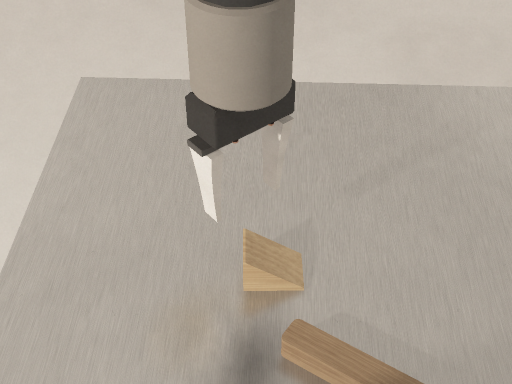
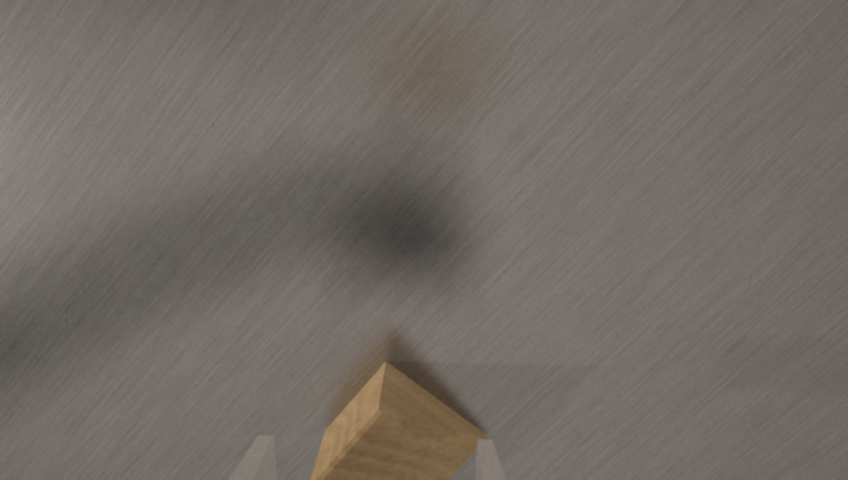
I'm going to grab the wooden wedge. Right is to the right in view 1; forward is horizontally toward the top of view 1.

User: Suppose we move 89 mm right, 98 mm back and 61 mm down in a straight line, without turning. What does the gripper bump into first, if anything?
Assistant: The hammer
